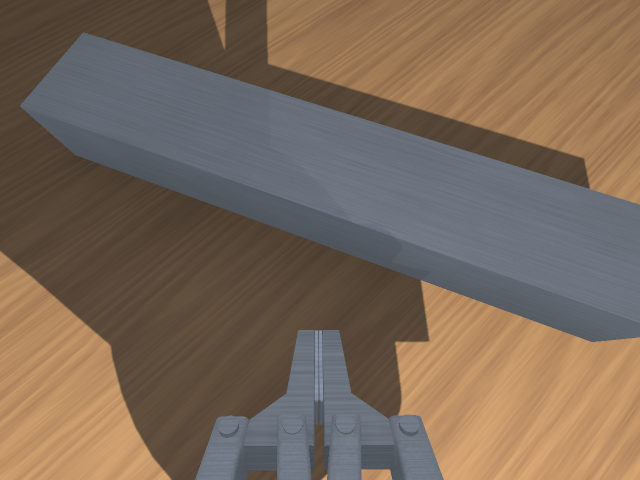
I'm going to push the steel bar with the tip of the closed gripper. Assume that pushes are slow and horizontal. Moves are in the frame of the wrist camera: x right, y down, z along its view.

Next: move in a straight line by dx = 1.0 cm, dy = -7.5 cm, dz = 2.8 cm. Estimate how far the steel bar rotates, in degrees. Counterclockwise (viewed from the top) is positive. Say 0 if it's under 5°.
18

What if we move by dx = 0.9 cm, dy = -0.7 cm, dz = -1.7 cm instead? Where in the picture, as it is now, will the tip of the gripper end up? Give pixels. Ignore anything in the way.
(350, 333)

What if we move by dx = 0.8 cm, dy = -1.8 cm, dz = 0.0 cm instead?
(343, 288)

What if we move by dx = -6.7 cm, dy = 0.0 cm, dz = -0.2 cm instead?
(112, 344)
